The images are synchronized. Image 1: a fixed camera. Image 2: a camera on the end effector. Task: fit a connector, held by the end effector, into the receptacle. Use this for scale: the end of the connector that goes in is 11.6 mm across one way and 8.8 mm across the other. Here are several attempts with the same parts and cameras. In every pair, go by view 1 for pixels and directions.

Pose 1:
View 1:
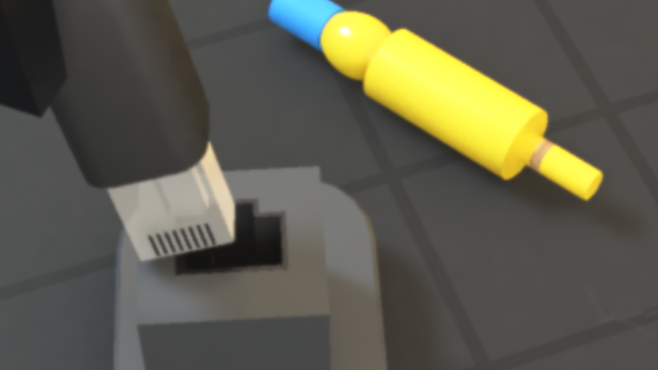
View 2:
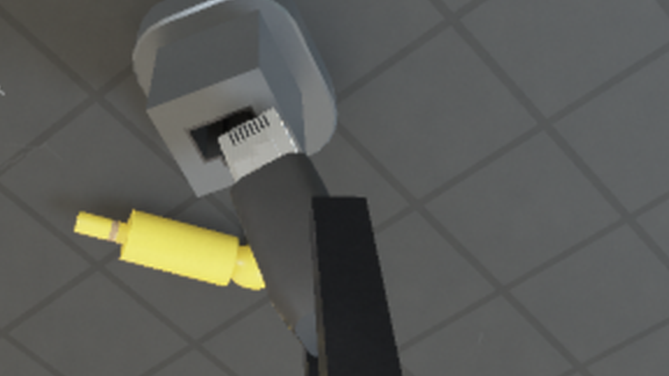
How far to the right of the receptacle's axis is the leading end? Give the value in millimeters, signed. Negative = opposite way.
-5
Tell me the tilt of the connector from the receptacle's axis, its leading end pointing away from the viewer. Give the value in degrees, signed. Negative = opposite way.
-12
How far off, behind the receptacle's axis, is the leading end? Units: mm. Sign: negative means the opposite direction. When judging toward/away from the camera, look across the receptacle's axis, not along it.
1
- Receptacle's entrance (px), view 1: [231, 242]

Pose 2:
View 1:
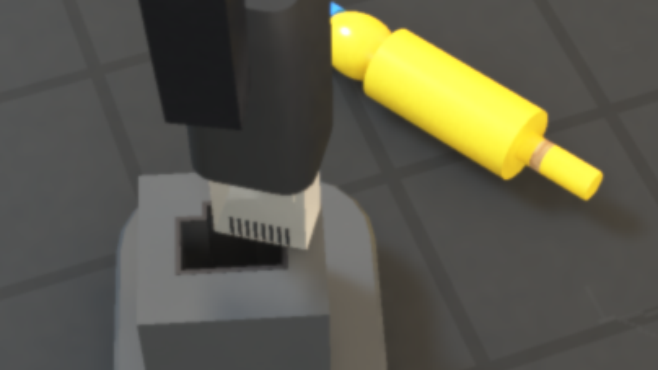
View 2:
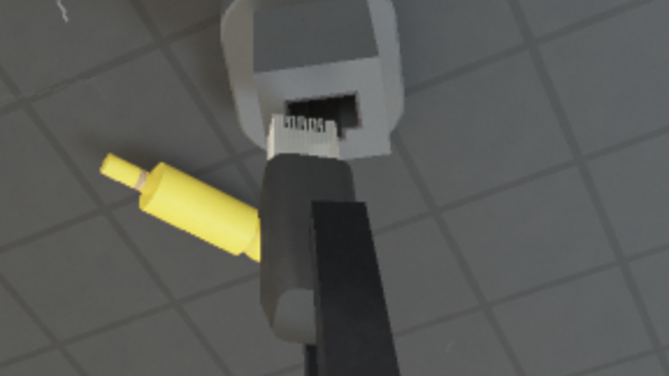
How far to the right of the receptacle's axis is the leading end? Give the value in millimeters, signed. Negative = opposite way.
5
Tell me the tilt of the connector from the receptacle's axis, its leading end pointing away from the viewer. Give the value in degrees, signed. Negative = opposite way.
0
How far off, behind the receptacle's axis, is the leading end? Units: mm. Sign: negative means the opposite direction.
3
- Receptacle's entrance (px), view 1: [231, 242]

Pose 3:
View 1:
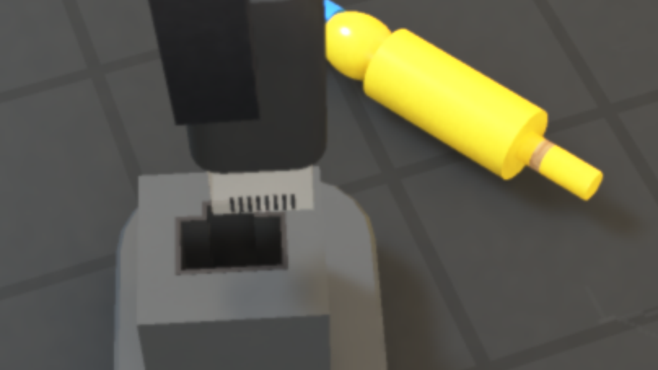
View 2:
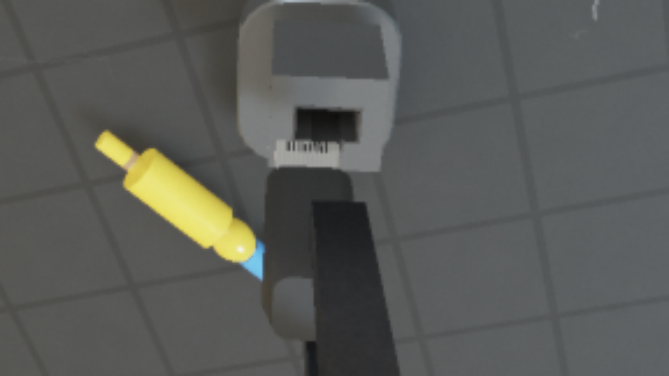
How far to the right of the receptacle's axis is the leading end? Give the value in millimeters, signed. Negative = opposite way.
4
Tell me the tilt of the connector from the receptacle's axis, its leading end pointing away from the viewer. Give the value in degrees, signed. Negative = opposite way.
7
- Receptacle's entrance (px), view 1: [231, 242]

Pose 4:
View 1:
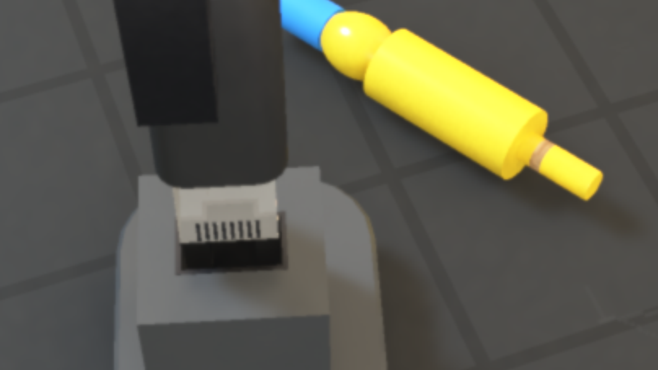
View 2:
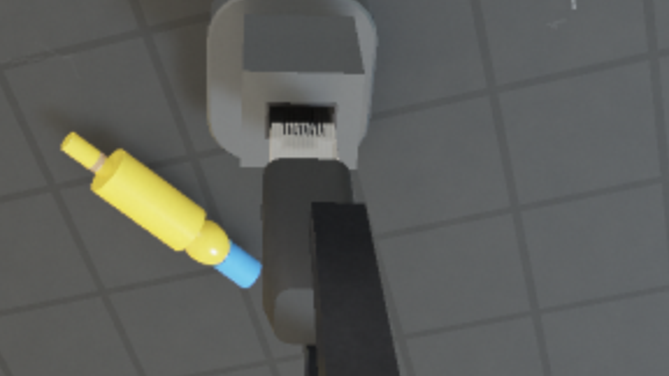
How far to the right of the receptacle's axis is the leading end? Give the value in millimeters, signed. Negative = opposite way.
0
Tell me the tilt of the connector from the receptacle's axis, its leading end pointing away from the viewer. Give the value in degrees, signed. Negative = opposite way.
0
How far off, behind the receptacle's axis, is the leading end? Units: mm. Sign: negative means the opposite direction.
0
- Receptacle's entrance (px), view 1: [231, 242]
